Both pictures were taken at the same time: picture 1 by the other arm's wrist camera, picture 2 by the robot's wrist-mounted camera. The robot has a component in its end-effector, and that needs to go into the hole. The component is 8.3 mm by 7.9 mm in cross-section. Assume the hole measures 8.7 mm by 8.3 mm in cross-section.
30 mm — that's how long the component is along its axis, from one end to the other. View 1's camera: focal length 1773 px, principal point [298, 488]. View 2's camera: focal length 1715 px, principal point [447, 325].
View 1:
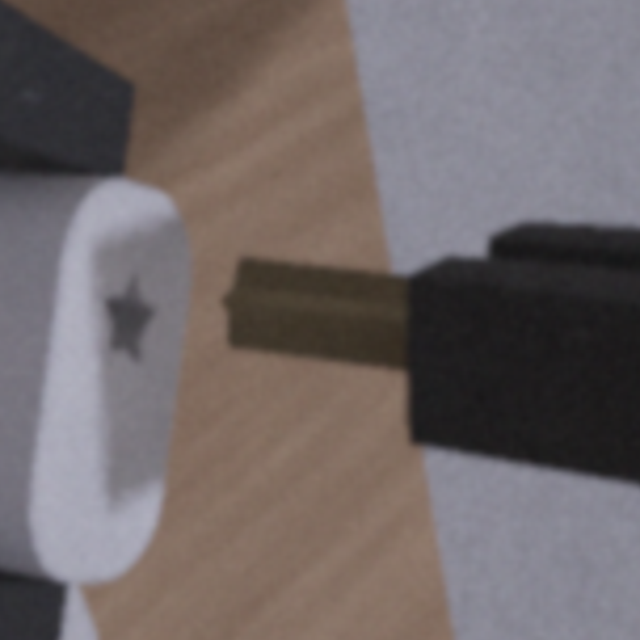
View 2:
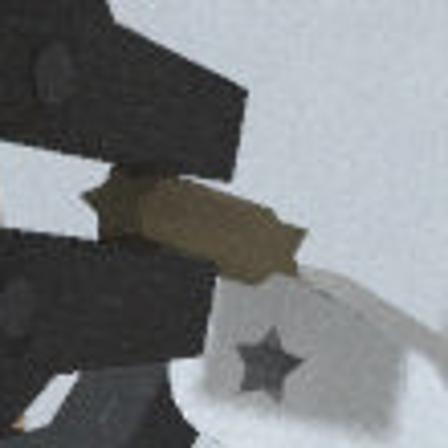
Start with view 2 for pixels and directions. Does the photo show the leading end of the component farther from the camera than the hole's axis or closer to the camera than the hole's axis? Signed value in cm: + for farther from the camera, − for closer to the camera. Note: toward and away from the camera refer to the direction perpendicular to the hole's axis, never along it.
-0.13
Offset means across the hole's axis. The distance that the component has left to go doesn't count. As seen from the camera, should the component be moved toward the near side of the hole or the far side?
far
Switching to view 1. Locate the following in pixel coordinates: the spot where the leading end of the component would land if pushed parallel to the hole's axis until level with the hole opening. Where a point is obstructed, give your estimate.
[201, 298]
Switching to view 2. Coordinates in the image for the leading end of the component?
[276, 250]
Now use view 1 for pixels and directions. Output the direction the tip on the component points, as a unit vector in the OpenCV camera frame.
[-0.90, -0.15, 0.40]
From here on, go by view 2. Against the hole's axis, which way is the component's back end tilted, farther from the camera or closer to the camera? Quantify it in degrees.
Closer, 1.3 degrees
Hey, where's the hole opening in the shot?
[266, 365]
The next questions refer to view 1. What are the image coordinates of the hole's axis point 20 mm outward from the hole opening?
[336, 346]
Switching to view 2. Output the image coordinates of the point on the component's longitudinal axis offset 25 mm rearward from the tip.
[147, 210]
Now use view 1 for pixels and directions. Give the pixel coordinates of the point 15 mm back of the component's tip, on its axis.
[389, 321]
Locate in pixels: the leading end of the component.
[237, 303]
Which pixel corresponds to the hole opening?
[129, 321]
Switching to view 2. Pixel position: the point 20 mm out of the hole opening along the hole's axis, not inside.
[162, 357]
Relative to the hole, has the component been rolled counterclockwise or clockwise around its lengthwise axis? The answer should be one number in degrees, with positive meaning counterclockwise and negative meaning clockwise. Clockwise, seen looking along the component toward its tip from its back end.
19.4
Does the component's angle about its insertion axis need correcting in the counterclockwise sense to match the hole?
No.
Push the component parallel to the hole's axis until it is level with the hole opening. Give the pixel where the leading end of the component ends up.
[294, 253]
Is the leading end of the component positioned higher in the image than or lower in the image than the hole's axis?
Higher
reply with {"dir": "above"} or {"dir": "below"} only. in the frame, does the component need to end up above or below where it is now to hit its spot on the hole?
{"dir": "below"}
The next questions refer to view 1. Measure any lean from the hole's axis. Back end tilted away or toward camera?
away
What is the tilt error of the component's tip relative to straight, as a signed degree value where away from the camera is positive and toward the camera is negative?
-2.7°
